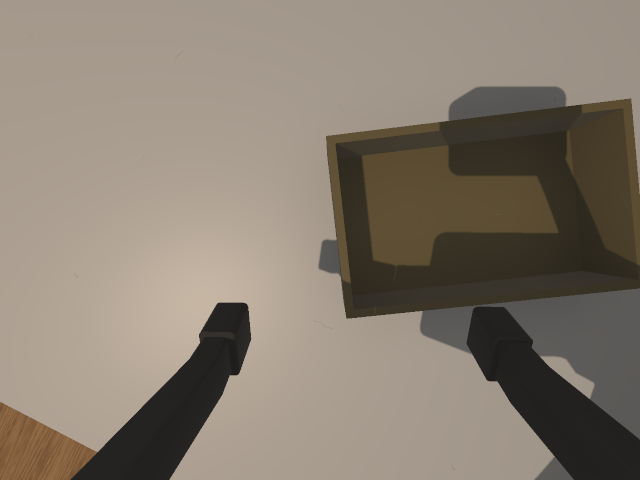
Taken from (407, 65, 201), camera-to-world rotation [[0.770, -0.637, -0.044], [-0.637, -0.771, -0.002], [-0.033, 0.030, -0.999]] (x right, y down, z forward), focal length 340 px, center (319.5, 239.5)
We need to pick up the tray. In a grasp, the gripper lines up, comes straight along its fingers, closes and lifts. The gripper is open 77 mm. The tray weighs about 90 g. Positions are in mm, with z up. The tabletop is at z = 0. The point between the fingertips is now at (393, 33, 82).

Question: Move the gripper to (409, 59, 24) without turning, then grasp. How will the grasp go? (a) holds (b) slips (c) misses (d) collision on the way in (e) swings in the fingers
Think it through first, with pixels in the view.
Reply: Open fingertips: (267, 235) and (415, 237)
Their height above the table: 24 mm
Way in: clear.
The fingers overlap it by 18 mm from their tips.
Width at the pads: 5 mm
Once gripped, the pads press on it head-on.
Weight: about 90 g
Center of mass: (464, 213)
The pads can hold that.
Answer: a

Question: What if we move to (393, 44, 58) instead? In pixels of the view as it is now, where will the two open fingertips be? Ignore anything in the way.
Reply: (247, 287) and (429, 290)

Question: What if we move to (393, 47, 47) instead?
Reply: (248, 278) and (418, 280)

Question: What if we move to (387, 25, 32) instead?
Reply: (273, 315) and (428, 317)

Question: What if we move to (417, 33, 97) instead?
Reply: (295, 288) and (550, 292)

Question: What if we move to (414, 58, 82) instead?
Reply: (248, 231) and (468, 233)

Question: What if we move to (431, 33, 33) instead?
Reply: (332, 247) and (490, 249)

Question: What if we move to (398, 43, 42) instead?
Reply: (264, 277) and (428, 279)
